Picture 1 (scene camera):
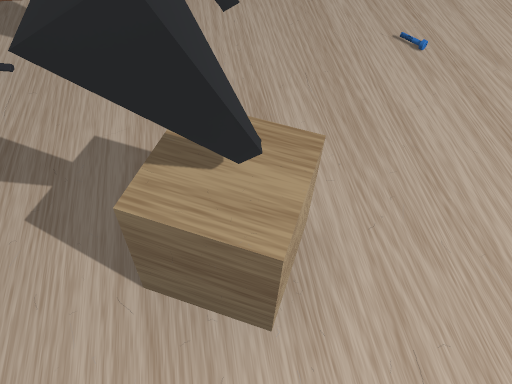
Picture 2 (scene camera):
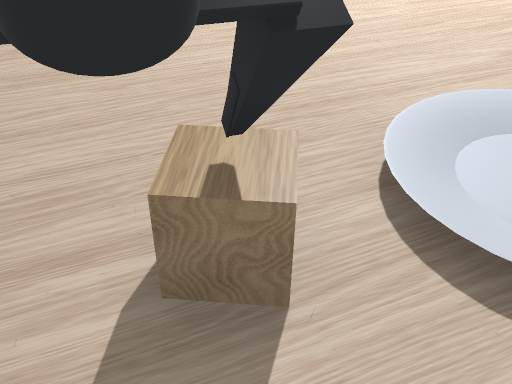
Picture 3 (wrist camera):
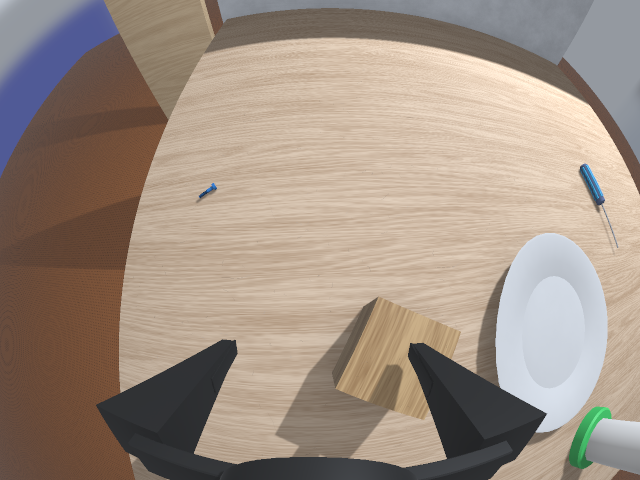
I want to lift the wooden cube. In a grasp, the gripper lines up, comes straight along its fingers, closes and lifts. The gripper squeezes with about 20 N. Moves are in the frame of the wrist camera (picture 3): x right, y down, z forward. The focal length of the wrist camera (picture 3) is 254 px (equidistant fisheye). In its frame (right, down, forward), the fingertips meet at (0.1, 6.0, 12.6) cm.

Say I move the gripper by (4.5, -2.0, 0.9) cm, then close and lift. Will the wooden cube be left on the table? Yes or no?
Yes

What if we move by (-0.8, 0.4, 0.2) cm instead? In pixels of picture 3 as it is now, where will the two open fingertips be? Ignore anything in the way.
(224, 350) and (392, 356)

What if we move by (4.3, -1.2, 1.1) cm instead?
(315, 323) and (466, 317)

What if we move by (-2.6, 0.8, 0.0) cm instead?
(197, 353) and (362, 365)
